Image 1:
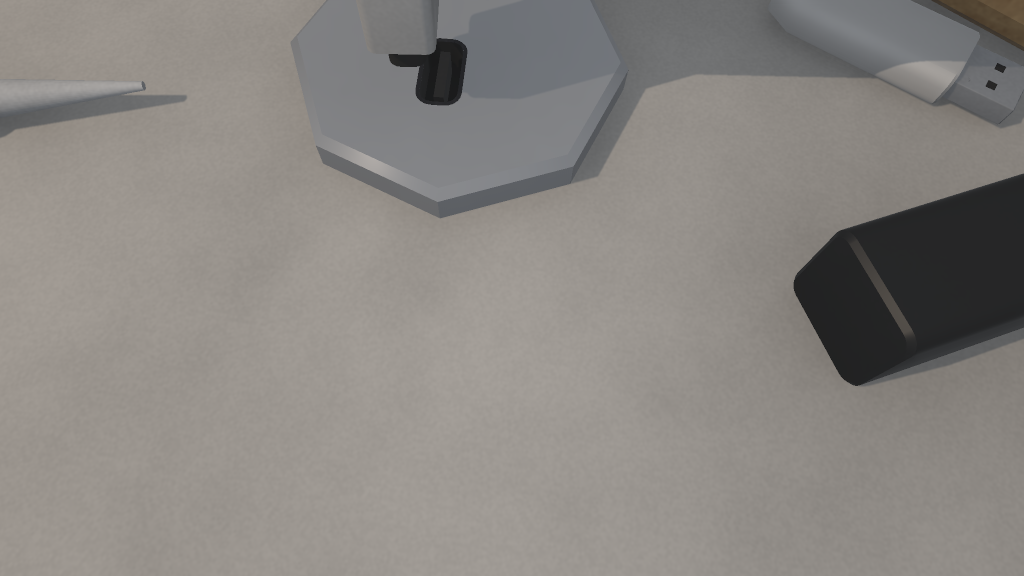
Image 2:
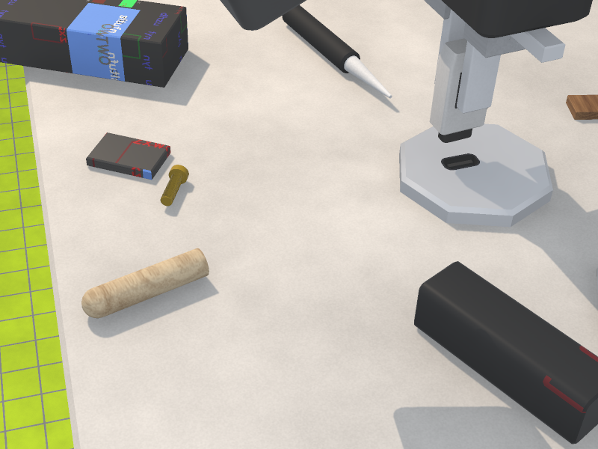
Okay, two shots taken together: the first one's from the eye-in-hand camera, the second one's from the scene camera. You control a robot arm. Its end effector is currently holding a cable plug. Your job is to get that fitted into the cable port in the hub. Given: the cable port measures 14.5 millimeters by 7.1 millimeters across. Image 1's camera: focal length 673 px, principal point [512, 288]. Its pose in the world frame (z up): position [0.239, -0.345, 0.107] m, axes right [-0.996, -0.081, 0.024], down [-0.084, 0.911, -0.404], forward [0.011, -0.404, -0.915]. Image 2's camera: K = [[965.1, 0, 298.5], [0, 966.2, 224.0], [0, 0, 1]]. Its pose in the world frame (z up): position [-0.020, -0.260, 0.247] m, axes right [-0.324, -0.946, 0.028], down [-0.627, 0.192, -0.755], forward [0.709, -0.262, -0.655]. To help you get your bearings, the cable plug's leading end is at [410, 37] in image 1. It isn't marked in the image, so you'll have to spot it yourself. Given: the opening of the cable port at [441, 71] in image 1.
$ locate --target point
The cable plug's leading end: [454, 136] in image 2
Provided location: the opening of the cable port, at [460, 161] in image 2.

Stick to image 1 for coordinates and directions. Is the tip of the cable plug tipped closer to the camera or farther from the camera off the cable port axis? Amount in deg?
0 degrees

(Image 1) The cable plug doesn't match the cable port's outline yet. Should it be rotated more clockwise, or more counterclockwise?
It should be rotated more clockwise.

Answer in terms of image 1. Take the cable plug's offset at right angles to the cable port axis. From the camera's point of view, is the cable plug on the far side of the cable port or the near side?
The near side

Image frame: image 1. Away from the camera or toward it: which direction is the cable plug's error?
Toward the camera.
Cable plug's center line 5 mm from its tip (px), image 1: [406, 14]
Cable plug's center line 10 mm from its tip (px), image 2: [457, 116]
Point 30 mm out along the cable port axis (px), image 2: [470, 100]
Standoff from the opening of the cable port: 10.2 mm
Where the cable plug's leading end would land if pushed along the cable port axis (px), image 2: [451, 156]
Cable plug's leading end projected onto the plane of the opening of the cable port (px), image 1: [416, 77]

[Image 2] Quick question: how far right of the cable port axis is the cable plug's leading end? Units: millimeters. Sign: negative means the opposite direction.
-4.1
